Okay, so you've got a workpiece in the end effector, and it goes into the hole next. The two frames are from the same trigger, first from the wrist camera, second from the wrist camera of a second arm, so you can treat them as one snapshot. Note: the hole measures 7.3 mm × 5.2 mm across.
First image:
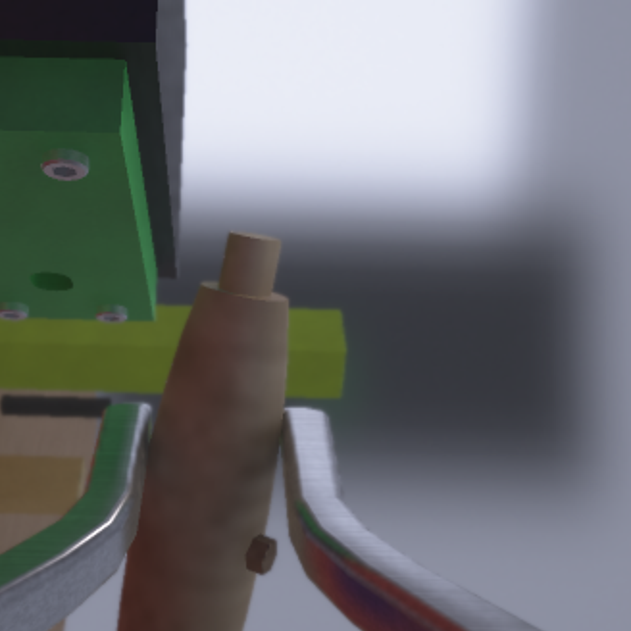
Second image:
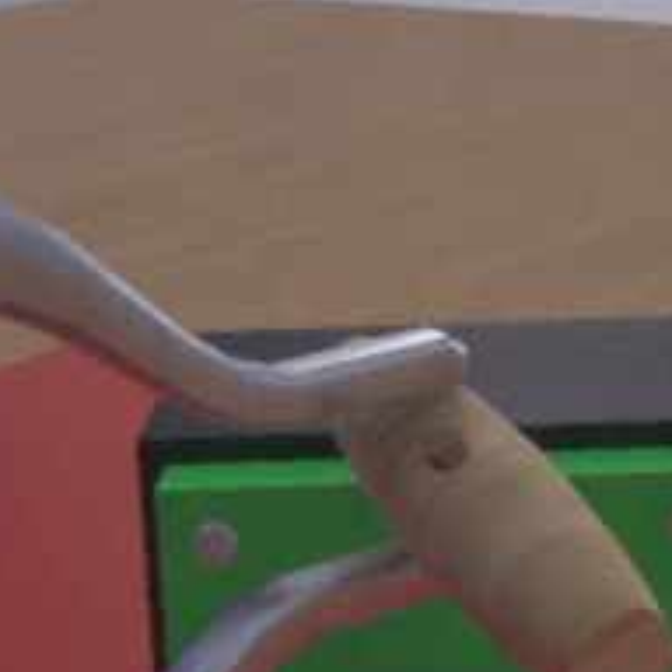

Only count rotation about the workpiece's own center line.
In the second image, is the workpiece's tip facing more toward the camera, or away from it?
Away

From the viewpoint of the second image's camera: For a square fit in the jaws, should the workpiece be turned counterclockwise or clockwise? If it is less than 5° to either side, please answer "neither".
Clockwise
